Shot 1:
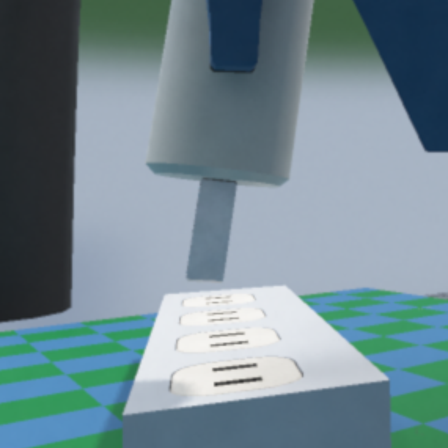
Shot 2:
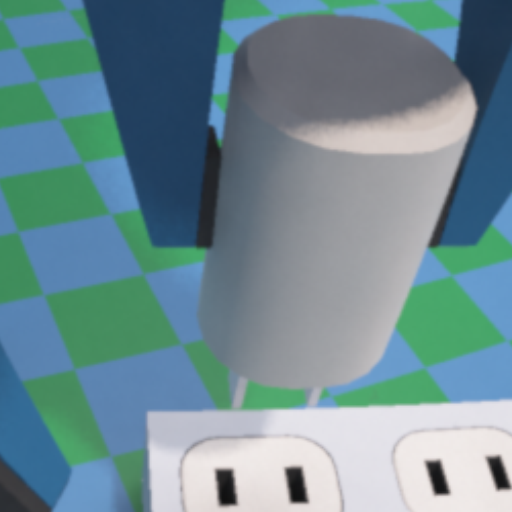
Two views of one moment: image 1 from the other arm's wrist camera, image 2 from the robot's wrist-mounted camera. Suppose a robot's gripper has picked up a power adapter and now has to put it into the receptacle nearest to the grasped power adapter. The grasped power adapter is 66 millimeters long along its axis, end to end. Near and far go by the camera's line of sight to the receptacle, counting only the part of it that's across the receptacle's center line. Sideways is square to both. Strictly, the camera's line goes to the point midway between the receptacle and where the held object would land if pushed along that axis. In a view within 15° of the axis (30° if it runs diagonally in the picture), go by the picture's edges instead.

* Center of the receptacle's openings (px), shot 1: [236, 374]
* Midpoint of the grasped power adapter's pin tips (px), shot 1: [203, 279]
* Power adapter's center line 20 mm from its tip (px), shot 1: [219, 174]
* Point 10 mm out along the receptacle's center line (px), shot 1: [236, 321]
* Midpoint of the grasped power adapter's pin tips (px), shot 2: [271, 392]
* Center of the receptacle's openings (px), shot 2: [261, 486]
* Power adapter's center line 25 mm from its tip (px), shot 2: [299, 297]
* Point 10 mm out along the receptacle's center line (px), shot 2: [269, 451]
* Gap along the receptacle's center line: 18.5 mm
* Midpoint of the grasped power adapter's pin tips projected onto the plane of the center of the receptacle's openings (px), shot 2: [256, 459]
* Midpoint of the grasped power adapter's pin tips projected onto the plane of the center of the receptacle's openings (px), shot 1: [203, 378]
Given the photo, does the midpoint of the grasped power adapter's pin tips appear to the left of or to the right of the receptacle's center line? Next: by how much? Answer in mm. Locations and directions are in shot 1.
Left, 5.9 mm
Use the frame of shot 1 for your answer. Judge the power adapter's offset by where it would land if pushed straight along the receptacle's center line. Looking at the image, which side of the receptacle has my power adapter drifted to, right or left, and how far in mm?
Left, 5.9 mm
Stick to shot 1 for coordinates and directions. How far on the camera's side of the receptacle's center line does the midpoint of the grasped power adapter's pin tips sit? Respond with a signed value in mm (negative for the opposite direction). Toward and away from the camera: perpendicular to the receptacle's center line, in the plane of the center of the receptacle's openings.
0.3
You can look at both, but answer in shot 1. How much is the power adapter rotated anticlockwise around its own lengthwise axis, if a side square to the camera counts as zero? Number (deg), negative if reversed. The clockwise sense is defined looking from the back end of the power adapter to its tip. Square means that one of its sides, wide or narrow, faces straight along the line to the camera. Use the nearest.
1.5
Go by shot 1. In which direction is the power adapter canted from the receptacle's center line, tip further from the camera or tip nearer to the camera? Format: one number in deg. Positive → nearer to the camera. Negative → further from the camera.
0.7
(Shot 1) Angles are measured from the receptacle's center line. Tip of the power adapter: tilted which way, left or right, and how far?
7.8° to the left
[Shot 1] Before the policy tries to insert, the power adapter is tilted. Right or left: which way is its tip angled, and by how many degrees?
Left, 7.8 degrees
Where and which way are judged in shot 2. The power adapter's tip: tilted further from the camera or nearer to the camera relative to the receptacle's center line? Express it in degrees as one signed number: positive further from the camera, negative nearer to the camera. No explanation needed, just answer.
7.3
